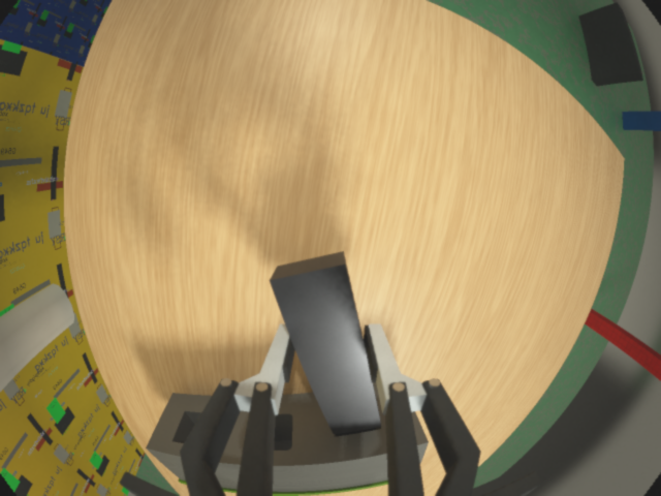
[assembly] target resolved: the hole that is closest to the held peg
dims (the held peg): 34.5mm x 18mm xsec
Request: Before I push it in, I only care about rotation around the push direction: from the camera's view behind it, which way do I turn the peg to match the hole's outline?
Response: Counterclockwise
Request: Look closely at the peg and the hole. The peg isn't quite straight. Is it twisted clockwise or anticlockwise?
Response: clockwise
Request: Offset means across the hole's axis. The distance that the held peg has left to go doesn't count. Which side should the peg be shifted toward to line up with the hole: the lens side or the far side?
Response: the far side
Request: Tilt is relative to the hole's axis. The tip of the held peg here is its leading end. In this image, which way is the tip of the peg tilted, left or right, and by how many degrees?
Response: Right, 6.7 degrees
